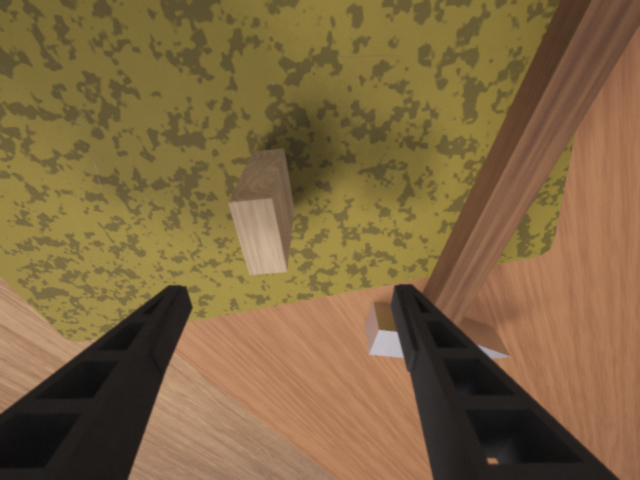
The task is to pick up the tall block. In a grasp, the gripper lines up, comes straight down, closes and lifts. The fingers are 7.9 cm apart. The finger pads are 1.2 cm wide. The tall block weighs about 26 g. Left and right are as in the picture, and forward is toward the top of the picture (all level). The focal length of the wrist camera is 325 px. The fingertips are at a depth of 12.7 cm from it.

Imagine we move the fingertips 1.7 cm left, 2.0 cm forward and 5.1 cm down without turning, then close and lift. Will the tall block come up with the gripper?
Yes
